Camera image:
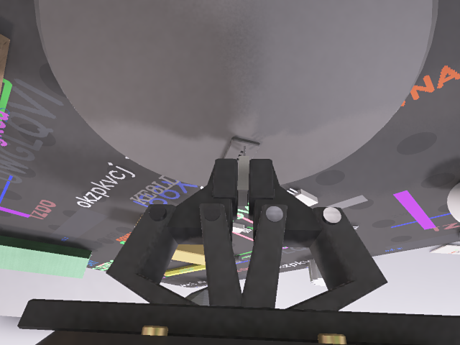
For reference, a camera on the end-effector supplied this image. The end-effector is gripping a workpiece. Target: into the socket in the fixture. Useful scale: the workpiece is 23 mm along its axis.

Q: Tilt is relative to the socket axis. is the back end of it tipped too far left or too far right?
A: left

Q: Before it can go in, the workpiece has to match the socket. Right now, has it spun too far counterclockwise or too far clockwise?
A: counterclockwise

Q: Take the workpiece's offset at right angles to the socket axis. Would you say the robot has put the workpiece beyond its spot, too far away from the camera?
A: No

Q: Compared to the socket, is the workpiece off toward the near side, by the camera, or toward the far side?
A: Toward the near side, 5 mm.

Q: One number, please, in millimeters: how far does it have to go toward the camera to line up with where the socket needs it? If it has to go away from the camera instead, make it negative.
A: -5 mm

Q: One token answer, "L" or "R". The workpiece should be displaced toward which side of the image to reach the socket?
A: L

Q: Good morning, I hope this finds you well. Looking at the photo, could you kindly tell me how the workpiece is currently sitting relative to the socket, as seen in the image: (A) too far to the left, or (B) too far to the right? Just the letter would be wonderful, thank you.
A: B

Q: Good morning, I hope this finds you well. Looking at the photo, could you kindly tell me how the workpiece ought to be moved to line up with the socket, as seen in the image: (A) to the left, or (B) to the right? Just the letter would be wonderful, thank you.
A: A

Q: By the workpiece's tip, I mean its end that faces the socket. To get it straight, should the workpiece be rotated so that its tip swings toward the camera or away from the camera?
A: Toward the camera

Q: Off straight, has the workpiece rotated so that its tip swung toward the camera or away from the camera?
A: Away from the camera
